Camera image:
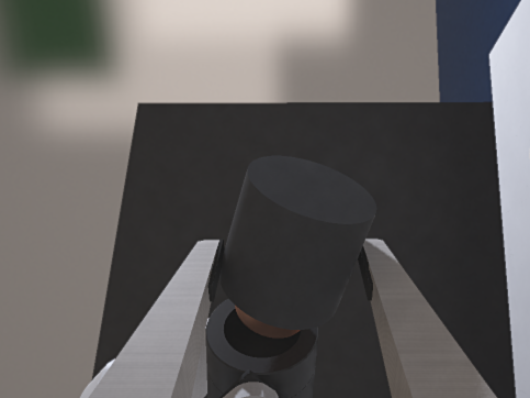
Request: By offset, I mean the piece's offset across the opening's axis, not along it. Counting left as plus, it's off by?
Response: -2 mm

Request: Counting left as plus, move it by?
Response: 2 mm

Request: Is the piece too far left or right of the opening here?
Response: right

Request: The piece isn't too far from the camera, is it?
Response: Yes, it is.

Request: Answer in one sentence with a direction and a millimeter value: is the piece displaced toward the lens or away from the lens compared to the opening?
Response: It is displaced 2 mm away from the lens.

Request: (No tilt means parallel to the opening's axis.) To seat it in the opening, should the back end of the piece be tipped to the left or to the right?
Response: left

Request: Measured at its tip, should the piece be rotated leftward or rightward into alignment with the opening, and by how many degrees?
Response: Rightward, 13.9°
